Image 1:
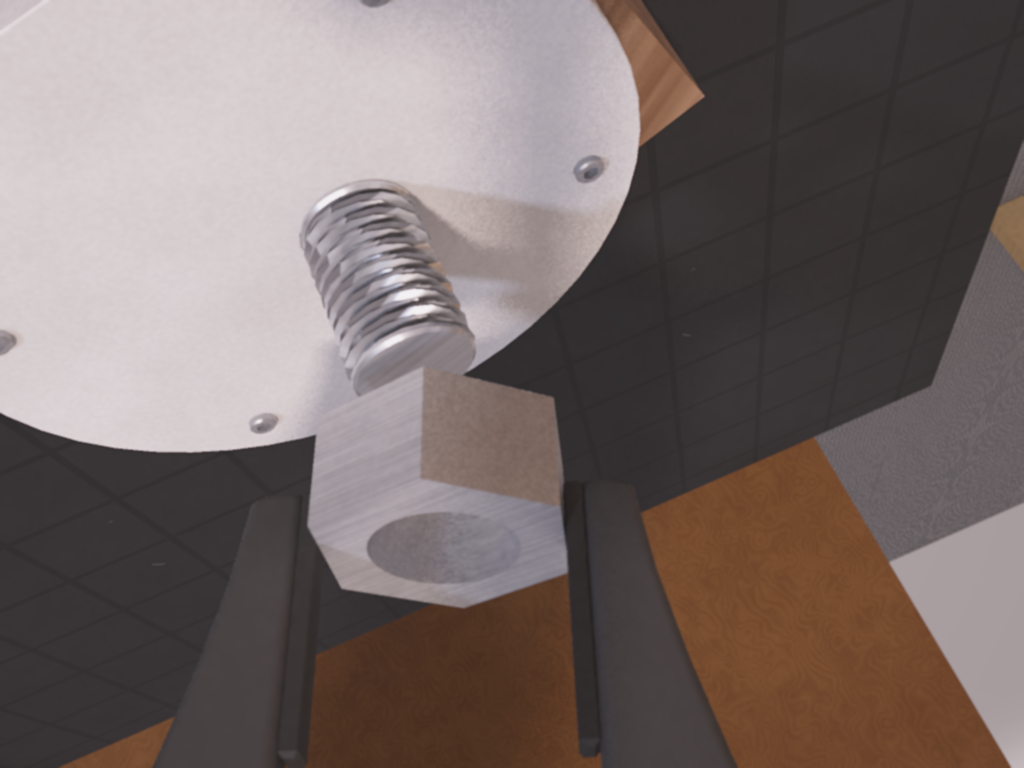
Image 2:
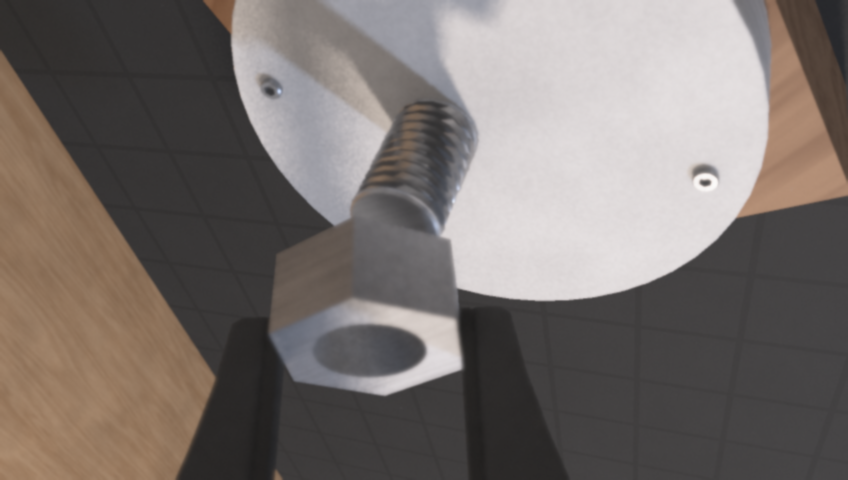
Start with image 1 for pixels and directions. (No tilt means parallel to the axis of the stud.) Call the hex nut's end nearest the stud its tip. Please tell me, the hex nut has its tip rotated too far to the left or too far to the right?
Too far to the right.

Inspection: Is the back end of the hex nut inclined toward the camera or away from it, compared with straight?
The back end is inclined 8° toward the camera.

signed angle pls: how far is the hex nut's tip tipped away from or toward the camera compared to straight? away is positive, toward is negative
+8°
